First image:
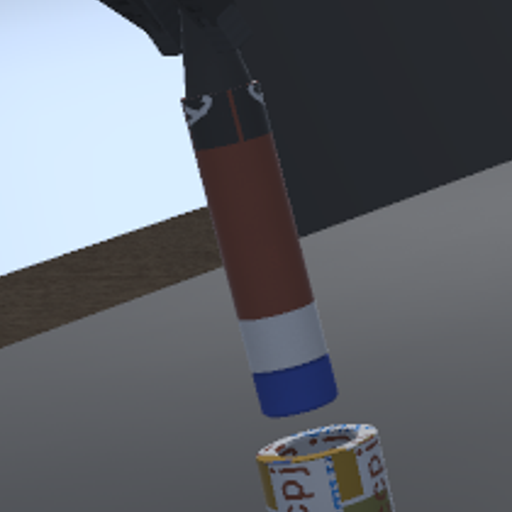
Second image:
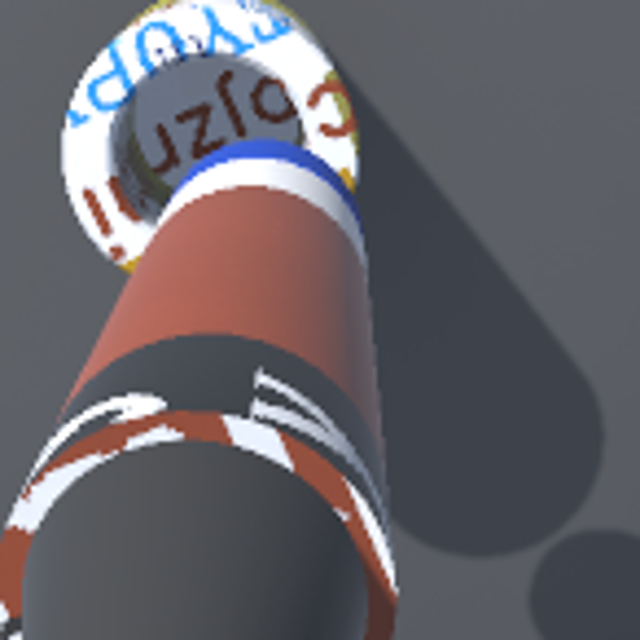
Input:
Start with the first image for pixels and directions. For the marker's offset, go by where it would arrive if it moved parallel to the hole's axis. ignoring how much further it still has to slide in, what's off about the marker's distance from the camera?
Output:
it's too close
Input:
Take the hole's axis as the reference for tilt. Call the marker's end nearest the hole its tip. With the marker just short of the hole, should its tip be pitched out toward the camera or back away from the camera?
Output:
Back away from the camera
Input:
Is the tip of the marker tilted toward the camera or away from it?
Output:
toward
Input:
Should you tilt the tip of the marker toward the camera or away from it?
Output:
away
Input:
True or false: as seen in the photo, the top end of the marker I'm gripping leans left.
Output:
True
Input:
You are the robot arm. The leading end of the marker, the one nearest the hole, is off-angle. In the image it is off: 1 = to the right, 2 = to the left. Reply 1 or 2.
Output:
1
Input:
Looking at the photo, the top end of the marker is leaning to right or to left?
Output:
left
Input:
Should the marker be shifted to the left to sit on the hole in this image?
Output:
No
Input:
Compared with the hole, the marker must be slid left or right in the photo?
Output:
Right
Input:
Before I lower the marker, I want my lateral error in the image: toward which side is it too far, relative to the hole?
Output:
The left.
